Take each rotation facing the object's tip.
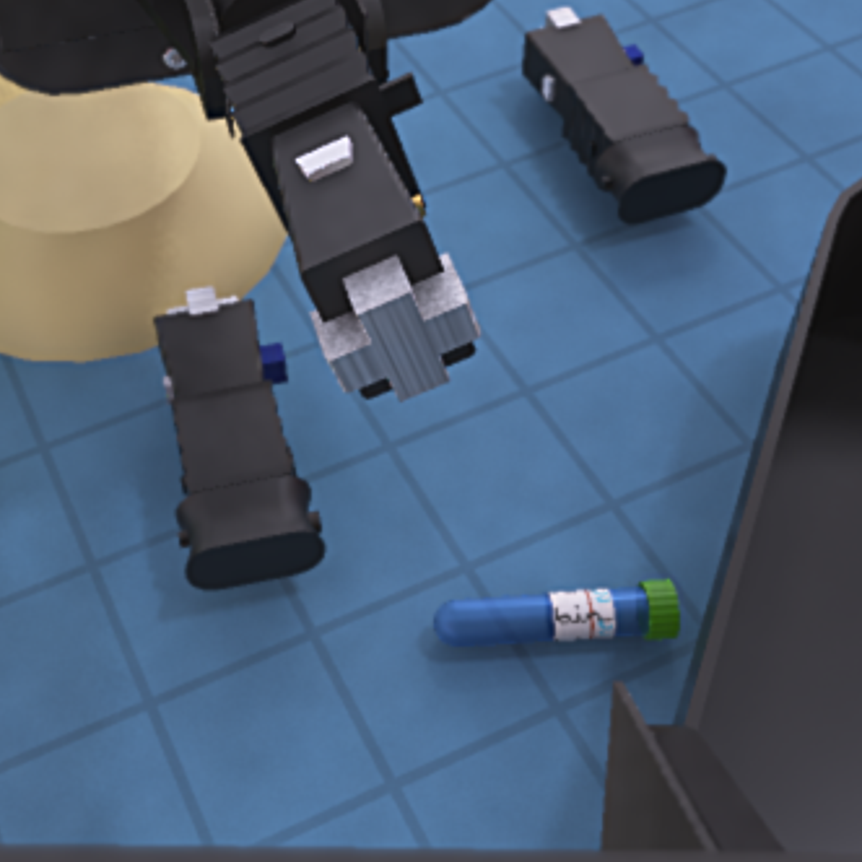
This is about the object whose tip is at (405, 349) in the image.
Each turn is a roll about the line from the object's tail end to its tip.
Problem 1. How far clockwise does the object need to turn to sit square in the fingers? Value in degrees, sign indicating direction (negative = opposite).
17
